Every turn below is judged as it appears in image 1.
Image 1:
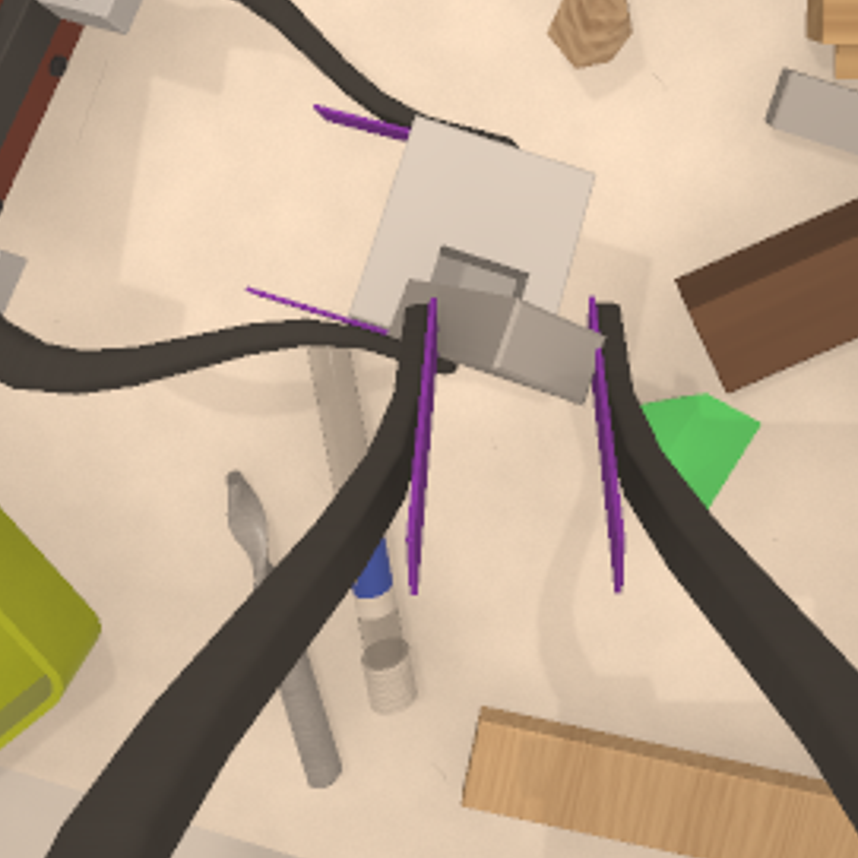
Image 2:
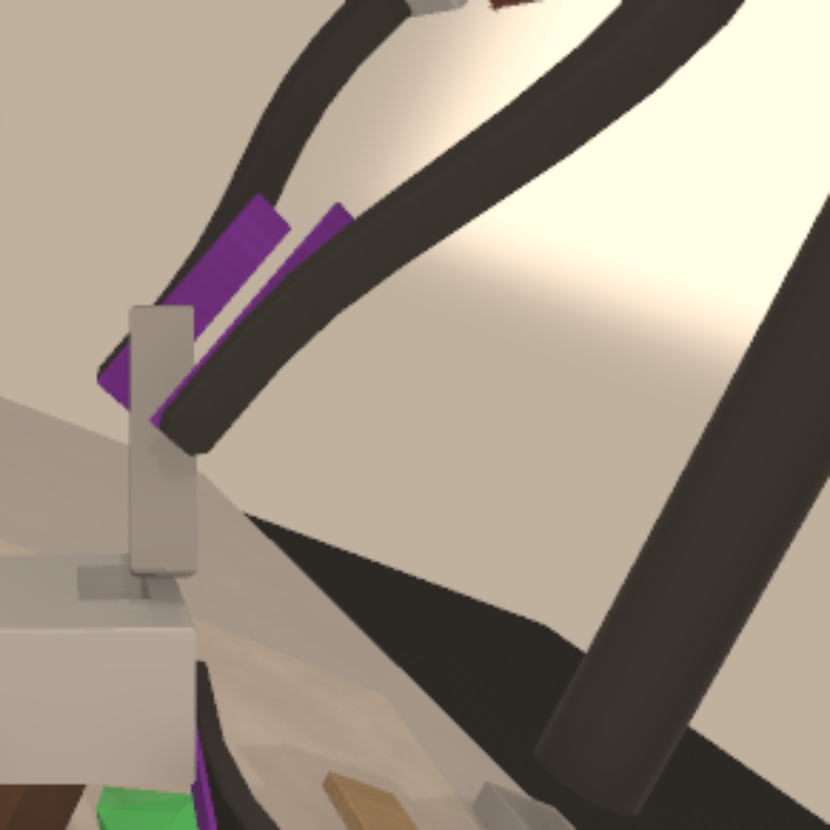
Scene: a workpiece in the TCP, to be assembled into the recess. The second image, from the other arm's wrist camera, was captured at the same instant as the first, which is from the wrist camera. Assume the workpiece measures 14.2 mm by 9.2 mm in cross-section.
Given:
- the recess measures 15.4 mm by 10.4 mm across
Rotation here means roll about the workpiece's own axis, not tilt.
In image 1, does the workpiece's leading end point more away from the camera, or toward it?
Away

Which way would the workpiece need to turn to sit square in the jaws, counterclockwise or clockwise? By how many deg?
Counterclockwise, 23°
